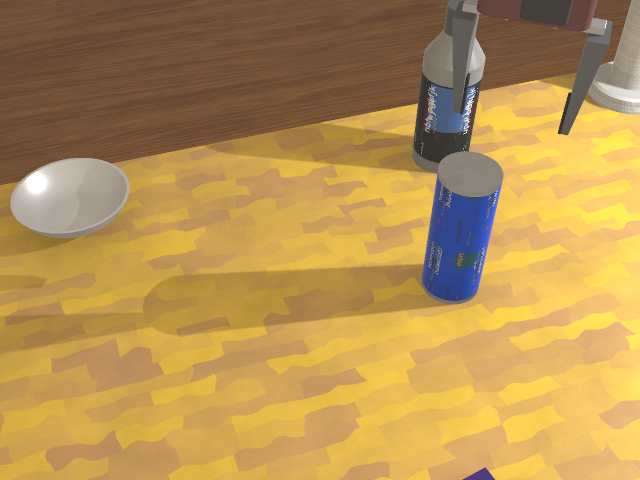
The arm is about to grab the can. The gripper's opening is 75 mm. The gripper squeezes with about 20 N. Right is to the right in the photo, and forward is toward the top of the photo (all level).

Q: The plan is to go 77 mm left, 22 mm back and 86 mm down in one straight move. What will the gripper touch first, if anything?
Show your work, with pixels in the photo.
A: Path of the gripper's tip: (510, 121) to (405, 220)
Height above the table: 175 mm to 89 mm
After 60 mm, a finger hits the can at (502, 180).
Answer: The can
